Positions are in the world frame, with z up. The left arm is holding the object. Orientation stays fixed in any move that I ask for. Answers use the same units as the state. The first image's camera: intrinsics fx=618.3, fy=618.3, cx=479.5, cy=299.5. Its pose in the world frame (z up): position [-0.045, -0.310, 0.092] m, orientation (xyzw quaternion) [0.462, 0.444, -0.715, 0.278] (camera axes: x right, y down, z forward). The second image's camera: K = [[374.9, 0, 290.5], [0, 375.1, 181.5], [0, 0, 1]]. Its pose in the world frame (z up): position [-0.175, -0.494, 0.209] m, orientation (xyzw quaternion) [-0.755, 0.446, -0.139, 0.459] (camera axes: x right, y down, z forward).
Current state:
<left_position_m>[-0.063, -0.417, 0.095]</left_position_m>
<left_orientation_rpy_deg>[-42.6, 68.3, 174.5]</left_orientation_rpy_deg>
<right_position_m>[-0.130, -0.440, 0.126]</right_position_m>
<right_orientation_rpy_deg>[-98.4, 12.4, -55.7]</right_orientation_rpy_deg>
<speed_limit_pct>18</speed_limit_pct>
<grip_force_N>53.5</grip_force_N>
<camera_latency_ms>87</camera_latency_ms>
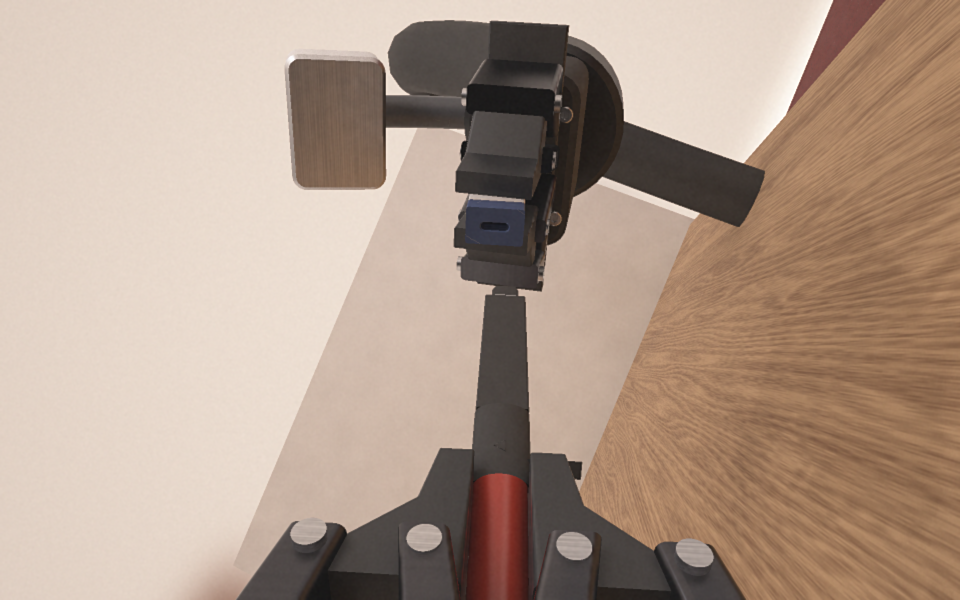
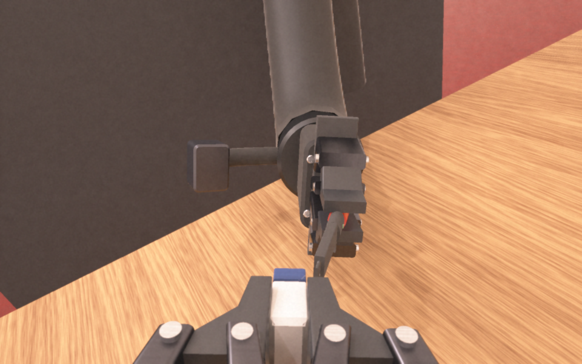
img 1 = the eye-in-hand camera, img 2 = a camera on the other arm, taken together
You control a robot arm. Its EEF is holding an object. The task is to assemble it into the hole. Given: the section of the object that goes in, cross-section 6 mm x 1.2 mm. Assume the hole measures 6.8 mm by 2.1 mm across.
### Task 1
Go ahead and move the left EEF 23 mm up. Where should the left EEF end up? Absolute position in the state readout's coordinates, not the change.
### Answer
[-0.063, -0.417, 0.118]
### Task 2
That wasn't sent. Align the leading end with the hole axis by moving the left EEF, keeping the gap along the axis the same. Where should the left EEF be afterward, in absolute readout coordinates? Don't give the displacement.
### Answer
[-0.067, -0.410, 0.100]
